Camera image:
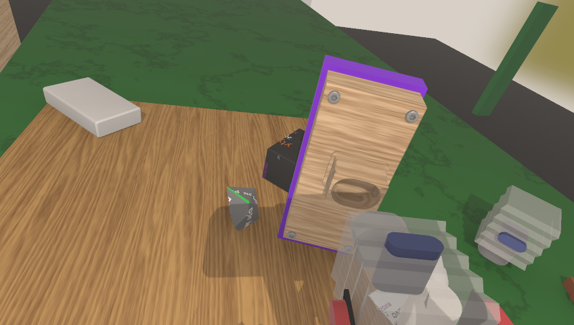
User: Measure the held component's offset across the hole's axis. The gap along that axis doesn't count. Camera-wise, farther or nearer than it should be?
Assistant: Farther

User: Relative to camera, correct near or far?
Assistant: Near

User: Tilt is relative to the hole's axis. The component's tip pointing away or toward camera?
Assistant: away

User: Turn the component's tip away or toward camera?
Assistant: toward

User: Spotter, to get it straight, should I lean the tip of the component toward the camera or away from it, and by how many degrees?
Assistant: Toward the camera, 4°

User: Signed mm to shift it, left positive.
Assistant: 9 mm

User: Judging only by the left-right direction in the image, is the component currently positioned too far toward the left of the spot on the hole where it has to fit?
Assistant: No

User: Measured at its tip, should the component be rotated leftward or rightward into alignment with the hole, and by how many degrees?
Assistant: Rightward, 9°

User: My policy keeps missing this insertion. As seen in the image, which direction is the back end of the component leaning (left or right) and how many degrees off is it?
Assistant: Right, 9 degrees

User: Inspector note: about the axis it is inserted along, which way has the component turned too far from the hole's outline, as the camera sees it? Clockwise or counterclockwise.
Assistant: counterclockwise

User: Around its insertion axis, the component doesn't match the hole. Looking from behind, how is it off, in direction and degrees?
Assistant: Counter-clockwise by 4°
